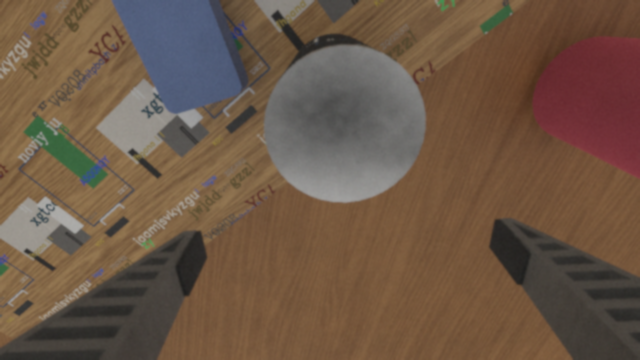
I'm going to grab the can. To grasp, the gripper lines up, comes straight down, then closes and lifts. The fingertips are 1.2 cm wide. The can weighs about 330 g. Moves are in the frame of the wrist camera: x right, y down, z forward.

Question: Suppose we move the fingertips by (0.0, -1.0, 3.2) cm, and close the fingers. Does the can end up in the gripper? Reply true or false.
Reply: false

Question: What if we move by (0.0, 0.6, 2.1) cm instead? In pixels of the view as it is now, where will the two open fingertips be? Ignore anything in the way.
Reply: (221, 247) and (466, 238)

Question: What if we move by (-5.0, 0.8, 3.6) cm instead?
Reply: (126, 245) and (346, 237)

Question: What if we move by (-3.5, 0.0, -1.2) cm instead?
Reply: (86, 250) and (402, 238)

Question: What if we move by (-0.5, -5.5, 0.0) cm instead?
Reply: (191, 95) and (477, 82)

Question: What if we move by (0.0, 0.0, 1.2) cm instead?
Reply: (215, 238) and (475, 228)

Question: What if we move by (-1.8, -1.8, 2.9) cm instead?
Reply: (185, 191) and (417, 181)
